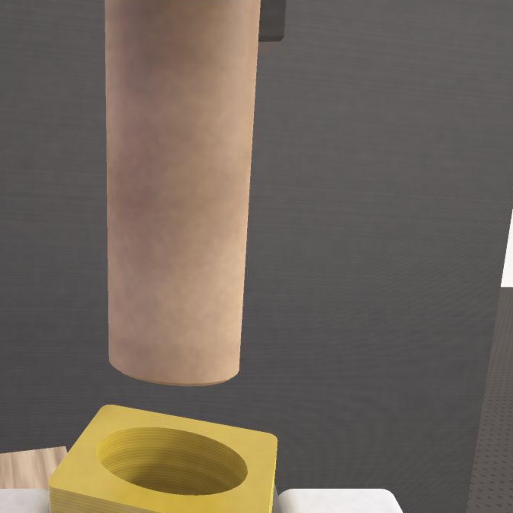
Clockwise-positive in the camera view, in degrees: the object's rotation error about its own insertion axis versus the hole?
-5°
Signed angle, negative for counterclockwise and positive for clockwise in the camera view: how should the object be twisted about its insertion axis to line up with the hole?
5°
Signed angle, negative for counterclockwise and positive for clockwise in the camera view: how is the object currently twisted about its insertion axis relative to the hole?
-5°
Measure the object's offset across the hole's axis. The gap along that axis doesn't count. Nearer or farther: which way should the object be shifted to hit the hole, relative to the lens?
Nearer
